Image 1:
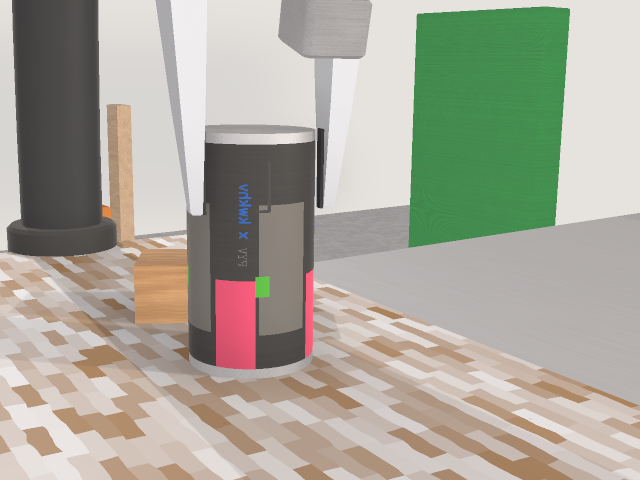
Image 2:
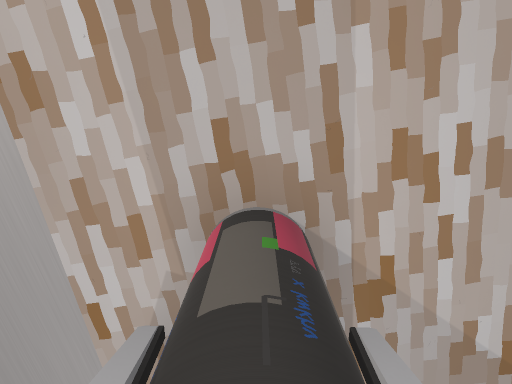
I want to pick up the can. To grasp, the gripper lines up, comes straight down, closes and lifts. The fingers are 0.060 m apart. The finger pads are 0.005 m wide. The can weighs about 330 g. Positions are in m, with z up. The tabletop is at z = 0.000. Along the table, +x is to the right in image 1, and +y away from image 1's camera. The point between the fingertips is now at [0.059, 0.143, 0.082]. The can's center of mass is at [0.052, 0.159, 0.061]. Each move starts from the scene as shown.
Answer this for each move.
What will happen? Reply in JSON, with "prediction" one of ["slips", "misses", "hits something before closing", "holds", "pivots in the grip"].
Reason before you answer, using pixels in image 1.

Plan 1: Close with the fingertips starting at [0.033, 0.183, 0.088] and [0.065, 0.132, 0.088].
Open fingertips: [219, 188] and [273, 203]
Their height above the table: 0.088 m
Way in: a finger hits the can at [215, 125].
Answer: {"prediction": "hits something before closing"}

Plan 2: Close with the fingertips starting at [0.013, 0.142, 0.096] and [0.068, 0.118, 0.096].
Open fingertips: [169, 183] and [278, 191]
Their height above the table: 0.096 m
Way in: clear.
The fingers overlap it by 0.026 m from their tips.
They meet a corner or a slope.
That's too steep for friction to hold.
Answer: {"prediction": "slips"}
